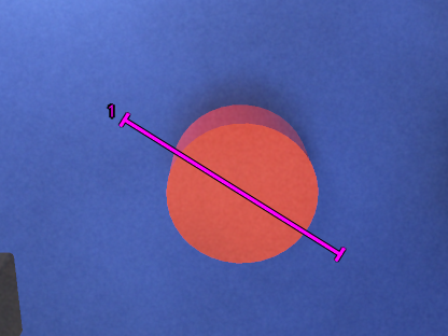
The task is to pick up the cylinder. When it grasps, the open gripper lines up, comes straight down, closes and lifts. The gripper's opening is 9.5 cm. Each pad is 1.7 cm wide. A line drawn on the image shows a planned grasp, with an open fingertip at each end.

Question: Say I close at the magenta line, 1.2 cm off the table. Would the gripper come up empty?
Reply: No.
